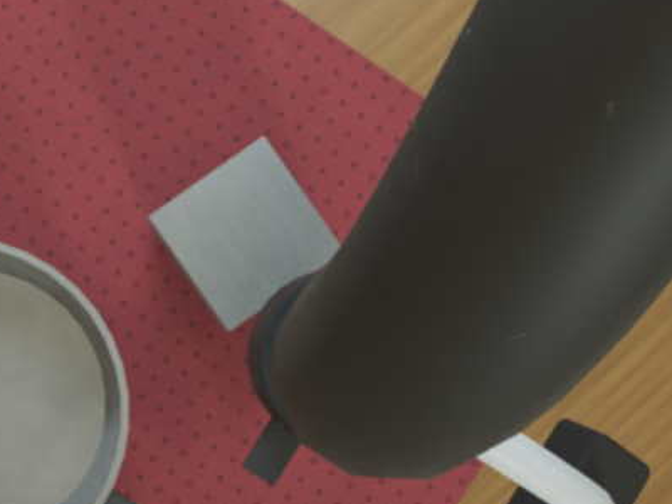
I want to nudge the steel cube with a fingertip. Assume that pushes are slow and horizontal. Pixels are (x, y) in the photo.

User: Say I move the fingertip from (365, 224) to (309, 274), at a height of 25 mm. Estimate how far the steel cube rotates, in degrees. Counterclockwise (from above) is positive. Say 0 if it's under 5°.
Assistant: -30
